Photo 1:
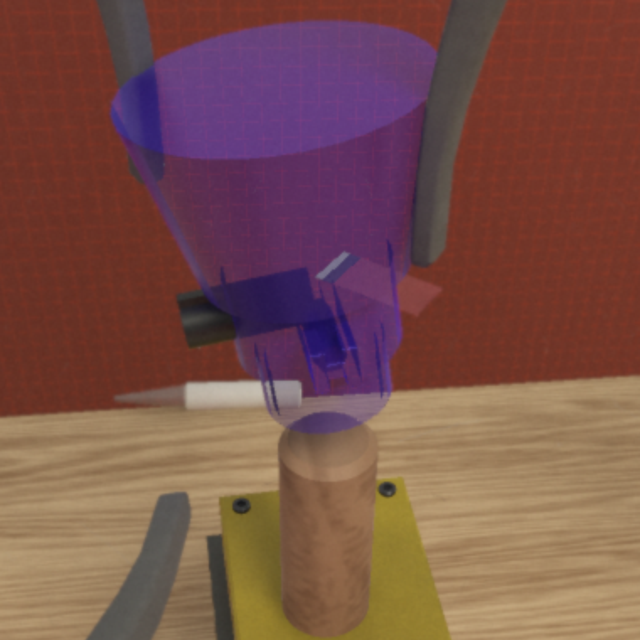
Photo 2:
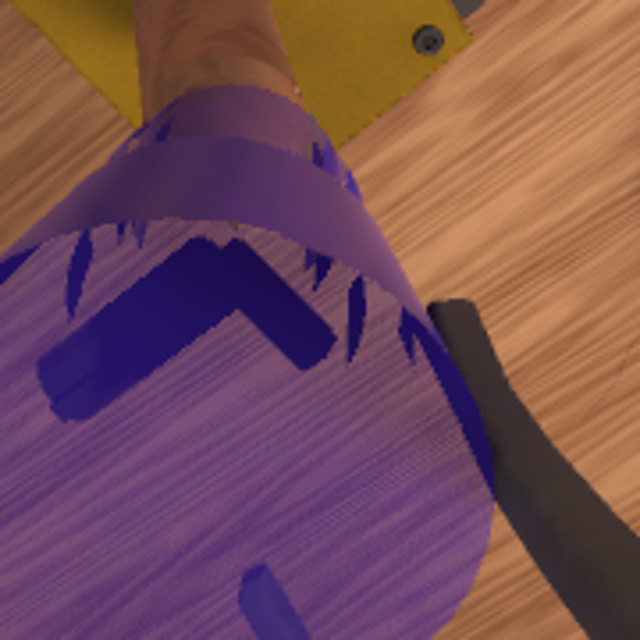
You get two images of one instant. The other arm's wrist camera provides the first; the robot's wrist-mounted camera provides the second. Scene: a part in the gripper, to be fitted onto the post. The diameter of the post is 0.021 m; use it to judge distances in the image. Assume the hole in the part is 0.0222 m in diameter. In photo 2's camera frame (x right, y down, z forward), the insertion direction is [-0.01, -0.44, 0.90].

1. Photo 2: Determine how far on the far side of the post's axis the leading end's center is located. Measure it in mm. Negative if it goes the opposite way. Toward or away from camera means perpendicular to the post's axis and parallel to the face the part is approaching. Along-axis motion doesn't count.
0.4

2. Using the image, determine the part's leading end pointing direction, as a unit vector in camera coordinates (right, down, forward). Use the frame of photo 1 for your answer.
[0.11, 0.77, 0.63]

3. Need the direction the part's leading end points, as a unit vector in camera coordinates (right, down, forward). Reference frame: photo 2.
[0.14, -0.46, 0.87]

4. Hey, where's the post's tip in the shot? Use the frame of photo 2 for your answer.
[226, 137]

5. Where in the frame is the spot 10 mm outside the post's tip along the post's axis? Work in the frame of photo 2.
[232, 168]

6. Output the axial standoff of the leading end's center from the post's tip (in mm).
12.7 mm

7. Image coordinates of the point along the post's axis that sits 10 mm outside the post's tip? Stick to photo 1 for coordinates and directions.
[329, 402]

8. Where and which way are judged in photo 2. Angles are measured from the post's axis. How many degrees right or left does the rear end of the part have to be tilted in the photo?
8.9° right.

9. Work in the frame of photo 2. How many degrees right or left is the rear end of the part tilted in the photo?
8.9° left.

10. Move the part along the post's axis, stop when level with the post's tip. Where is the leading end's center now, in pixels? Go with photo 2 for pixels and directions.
[226, 140]

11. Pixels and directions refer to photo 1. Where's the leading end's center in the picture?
[328, 393]

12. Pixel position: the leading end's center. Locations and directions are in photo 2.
[235, 180]

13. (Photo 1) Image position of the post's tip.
[328, 438]

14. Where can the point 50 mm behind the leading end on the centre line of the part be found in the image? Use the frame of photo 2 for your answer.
[197, 403]

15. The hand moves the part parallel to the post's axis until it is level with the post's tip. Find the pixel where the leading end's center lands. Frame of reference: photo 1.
[327, 440]

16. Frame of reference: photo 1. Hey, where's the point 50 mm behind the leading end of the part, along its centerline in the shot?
[289, 164]
